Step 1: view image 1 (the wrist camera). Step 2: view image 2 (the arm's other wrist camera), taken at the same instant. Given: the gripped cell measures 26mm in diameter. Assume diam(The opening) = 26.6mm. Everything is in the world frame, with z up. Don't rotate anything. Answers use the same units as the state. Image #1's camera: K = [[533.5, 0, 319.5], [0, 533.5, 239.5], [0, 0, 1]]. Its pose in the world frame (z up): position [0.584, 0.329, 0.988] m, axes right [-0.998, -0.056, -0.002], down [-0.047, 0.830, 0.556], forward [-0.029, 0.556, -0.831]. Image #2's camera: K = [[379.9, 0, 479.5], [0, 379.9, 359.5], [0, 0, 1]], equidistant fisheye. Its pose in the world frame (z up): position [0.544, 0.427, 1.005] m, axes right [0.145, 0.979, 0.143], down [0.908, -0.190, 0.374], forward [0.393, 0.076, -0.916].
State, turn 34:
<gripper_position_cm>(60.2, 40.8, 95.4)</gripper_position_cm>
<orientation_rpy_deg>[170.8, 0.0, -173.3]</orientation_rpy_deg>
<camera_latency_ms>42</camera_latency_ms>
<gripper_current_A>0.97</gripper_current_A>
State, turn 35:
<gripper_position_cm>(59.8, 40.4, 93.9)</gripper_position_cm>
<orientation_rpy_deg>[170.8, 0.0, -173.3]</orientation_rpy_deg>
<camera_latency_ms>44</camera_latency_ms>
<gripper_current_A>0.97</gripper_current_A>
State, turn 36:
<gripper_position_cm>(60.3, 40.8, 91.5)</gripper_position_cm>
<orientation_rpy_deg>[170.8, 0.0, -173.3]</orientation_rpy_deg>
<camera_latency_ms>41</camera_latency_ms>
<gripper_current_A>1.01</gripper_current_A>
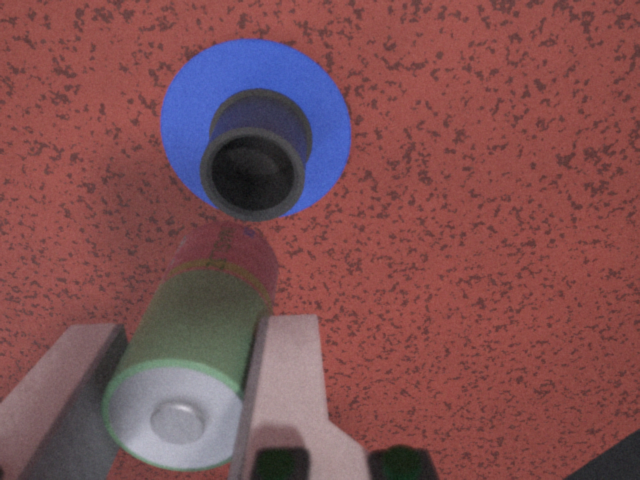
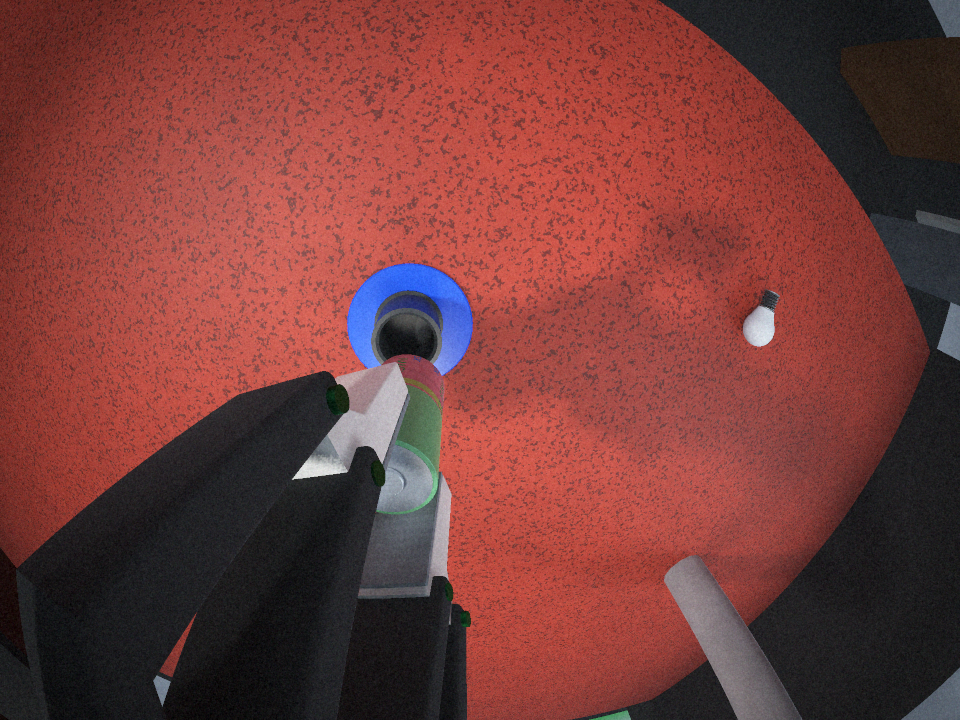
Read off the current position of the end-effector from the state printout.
(60.3, 40.8, 91.5)
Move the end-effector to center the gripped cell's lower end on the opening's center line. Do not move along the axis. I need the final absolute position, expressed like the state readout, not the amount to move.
(60.1, 40.6, 91.5)
